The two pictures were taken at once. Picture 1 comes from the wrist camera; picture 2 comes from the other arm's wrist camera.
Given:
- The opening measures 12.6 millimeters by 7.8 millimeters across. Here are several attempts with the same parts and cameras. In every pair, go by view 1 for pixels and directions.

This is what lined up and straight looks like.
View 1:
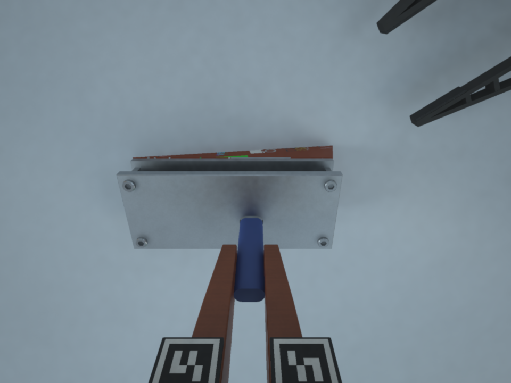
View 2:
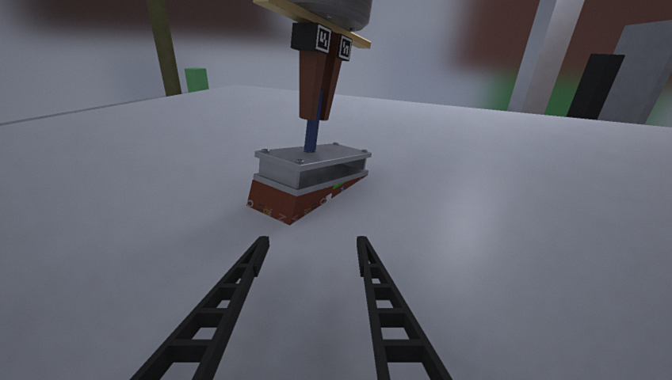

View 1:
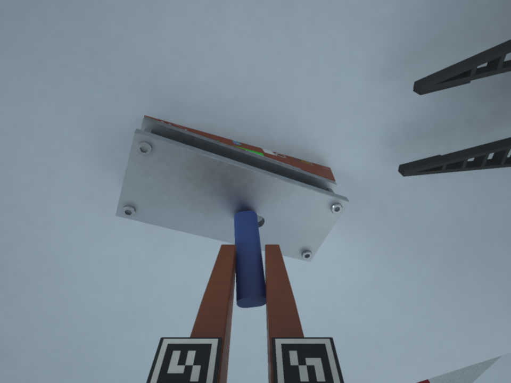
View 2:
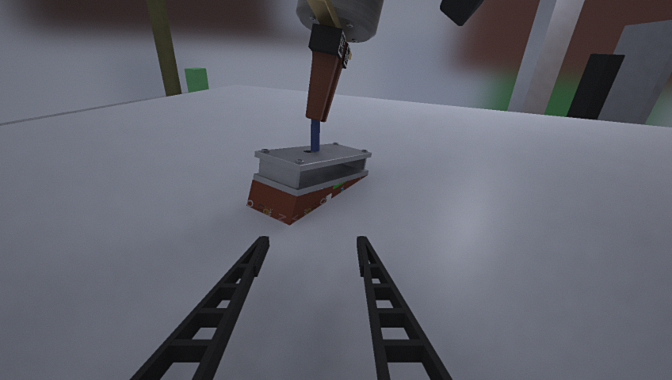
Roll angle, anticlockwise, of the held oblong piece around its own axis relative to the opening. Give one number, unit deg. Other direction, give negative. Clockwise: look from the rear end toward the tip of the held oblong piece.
28
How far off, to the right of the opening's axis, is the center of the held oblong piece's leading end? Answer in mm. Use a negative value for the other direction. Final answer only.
-3.5
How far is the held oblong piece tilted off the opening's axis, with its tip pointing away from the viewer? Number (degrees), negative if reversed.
-7
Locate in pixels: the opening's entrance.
(253, 220)
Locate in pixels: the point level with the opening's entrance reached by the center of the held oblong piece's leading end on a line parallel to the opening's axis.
(245, 215)

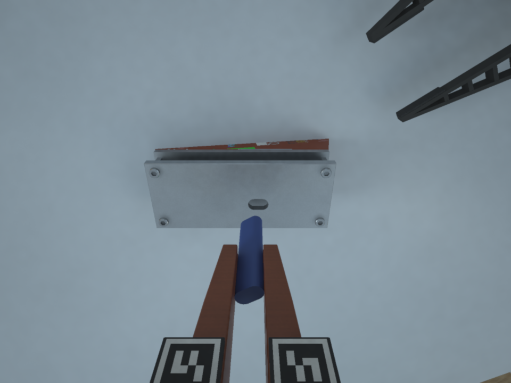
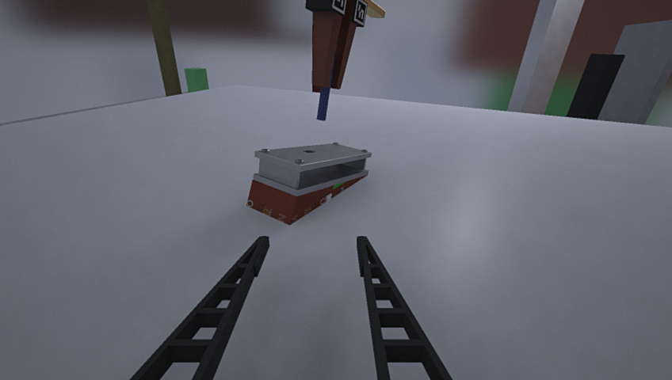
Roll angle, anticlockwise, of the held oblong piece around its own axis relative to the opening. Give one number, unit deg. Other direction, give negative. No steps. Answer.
30
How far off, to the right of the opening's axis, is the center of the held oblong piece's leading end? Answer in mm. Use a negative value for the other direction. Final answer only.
-3.8
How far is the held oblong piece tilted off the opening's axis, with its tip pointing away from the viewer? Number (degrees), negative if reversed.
1
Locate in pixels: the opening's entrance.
(258, 204)
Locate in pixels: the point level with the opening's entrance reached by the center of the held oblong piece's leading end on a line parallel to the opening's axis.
(252, 197)

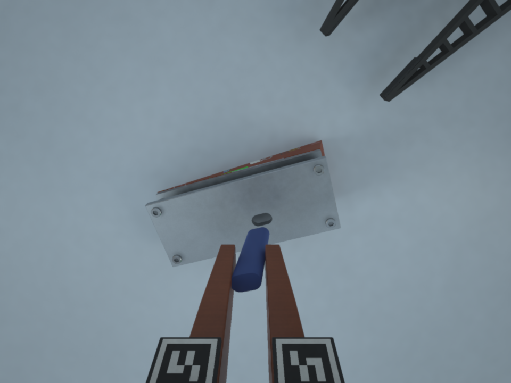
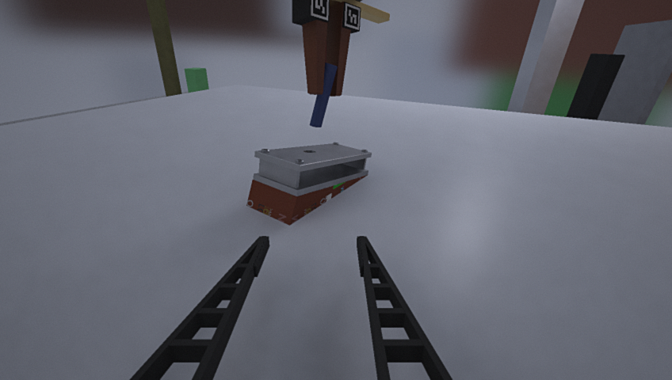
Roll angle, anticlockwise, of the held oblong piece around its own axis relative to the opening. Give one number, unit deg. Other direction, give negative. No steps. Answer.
-1
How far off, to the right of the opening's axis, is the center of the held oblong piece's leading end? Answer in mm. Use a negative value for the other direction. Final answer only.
-1.5
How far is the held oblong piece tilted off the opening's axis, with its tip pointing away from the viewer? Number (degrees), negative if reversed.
7
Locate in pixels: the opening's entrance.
(261, 219)
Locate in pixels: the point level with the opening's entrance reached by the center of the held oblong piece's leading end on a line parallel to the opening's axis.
(259, 216)

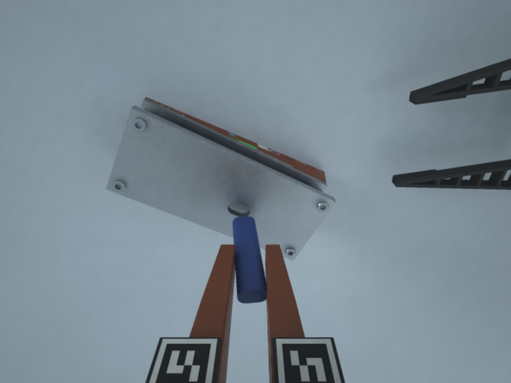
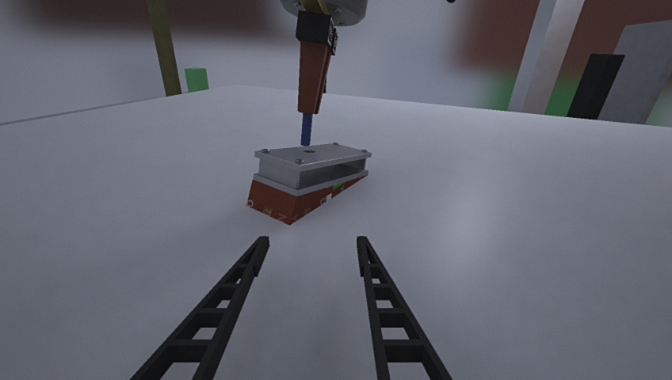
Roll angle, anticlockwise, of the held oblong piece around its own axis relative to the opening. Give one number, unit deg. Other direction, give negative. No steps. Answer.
27
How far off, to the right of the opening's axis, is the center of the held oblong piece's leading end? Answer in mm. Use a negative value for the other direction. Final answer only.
2.5
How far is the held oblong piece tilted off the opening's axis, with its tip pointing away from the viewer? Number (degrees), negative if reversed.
-1
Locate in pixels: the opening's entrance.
(239, 210)
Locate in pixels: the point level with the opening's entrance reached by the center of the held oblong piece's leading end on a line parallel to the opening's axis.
(243, 216)

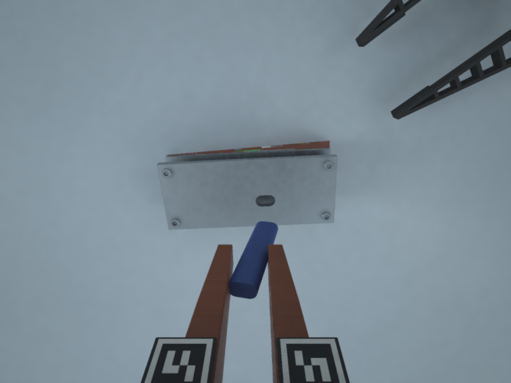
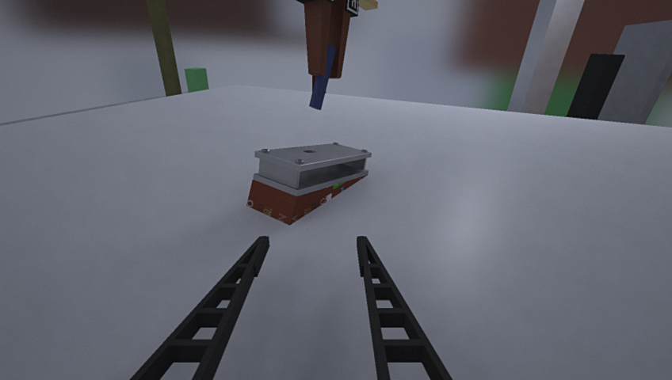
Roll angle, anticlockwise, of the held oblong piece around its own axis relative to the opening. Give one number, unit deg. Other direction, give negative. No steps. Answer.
-3
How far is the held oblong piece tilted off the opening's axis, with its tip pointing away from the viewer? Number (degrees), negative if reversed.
0
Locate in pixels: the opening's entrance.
(265, 200)
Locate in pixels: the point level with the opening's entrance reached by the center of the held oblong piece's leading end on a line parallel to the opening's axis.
(265, 200)
